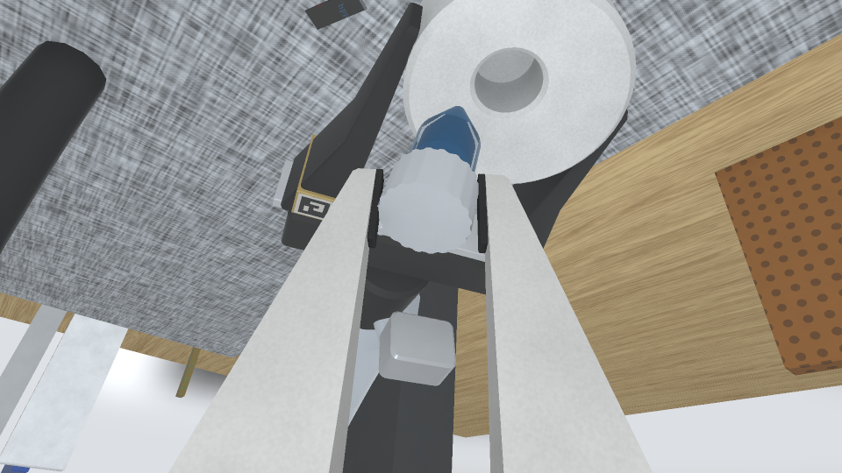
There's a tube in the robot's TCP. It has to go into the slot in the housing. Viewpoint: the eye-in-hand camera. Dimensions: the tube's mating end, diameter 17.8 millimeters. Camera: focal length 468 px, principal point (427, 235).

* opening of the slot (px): (508, 85)
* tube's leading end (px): (457, 112)
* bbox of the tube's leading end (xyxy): [450, 105, 465, 119]
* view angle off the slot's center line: 30 deg
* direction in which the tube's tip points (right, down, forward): [0.21, -0.70, 0.68]
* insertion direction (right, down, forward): [0.03, -0.73, 0.68]
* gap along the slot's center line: 11.3 mm
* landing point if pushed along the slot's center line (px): (457, 92)
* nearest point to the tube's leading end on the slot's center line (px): (512, 105)
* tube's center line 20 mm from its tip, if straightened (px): (458, 153)

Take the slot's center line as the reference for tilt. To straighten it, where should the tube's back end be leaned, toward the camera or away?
It should be leaned away from the camera.

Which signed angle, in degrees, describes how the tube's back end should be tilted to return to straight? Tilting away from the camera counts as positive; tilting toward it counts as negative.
+3°

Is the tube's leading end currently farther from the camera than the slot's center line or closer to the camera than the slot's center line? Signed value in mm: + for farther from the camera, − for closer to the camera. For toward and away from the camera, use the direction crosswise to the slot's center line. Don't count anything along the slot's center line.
+0.1

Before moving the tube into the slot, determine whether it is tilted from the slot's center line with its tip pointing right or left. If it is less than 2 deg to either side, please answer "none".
right

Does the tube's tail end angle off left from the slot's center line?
yes
